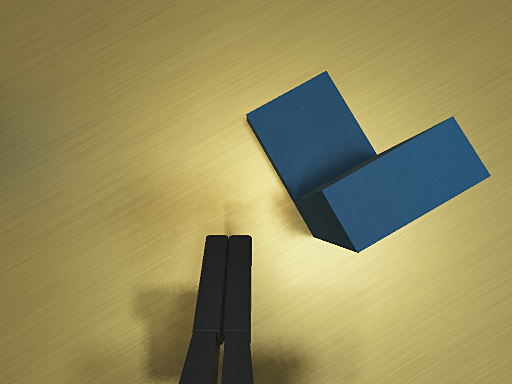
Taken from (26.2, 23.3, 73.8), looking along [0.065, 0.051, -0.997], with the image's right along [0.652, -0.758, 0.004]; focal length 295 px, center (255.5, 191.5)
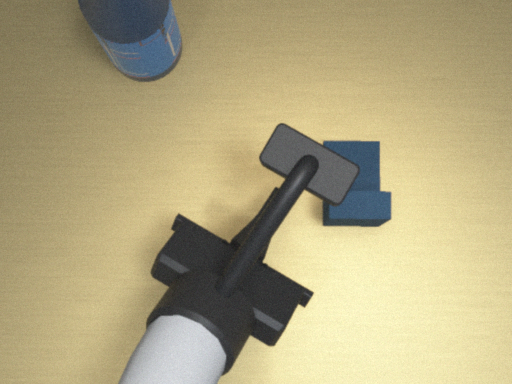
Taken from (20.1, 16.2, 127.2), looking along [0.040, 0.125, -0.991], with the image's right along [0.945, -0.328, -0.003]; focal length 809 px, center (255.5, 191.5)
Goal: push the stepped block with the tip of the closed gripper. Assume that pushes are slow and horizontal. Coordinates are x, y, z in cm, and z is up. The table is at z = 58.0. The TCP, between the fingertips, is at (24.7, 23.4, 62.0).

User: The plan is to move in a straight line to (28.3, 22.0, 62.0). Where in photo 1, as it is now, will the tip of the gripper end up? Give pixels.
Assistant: (313, 195)

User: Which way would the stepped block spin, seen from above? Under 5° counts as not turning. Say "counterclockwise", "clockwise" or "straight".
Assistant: straight

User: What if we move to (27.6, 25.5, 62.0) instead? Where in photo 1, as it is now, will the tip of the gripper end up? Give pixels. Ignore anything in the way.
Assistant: (237, 155)

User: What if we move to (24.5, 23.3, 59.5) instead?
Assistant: (231, 243)
